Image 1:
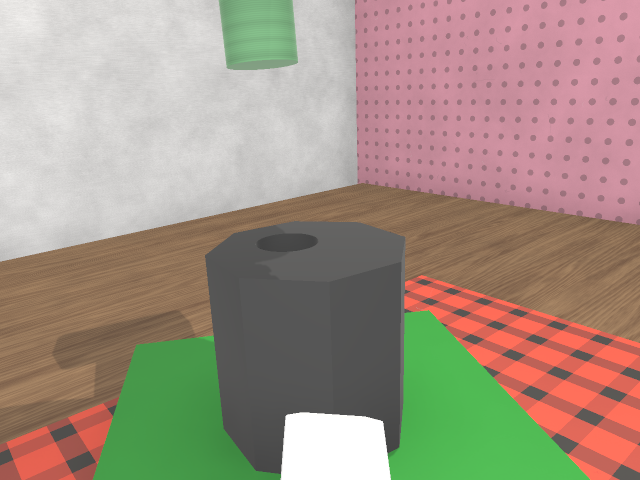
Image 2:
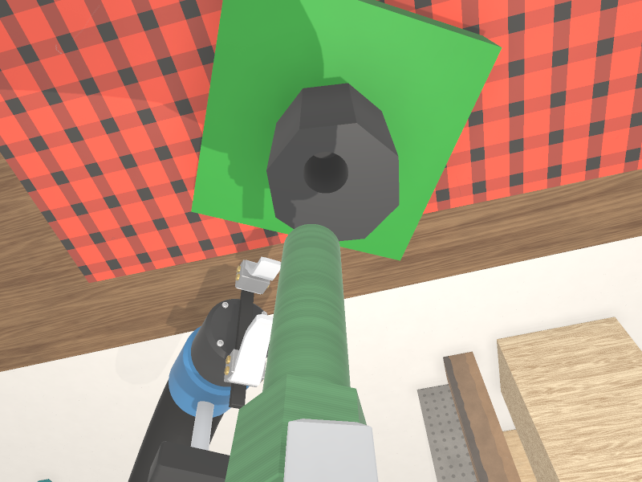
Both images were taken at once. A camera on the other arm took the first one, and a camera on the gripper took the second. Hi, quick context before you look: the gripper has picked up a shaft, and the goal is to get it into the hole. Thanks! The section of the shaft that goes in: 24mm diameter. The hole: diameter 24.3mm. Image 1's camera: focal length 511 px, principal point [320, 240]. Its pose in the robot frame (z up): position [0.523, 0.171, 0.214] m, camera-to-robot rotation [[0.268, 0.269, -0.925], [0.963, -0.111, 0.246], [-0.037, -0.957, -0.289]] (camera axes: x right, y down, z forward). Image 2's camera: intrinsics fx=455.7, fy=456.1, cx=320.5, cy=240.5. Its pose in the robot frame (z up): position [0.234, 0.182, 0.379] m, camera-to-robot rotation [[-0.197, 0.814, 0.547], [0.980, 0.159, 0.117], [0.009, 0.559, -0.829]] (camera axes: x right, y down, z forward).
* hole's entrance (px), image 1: [287, 242]
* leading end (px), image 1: [262, 65]
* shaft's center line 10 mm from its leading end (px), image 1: [259, 33]
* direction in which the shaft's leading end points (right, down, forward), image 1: [0.08, 0.97, 0.21]
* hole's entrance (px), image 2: [325, 173]
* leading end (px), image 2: [311, 249]
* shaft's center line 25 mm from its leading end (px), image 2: [310, 282]
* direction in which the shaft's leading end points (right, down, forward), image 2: [0.00, -0.48, 0.88]
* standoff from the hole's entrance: 64.6 mm
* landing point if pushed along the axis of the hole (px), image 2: [312, 180]
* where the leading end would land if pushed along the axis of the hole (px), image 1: [274, 248]

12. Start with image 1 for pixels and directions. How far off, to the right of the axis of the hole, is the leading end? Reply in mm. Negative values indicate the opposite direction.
-4.9

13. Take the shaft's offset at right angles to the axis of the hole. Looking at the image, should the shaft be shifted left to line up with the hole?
No

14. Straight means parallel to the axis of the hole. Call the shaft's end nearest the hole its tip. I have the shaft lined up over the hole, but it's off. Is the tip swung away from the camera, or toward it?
Toward the camera.

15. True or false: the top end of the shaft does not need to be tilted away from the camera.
True

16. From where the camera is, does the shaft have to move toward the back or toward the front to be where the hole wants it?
back

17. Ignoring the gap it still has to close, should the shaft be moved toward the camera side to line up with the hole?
No

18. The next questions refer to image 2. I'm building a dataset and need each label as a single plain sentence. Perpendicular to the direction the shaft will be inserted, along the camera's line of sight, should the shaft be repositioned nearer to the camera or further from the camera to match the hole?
It should be repositioned nearer to the camera.

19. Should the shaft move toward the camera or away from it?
toward
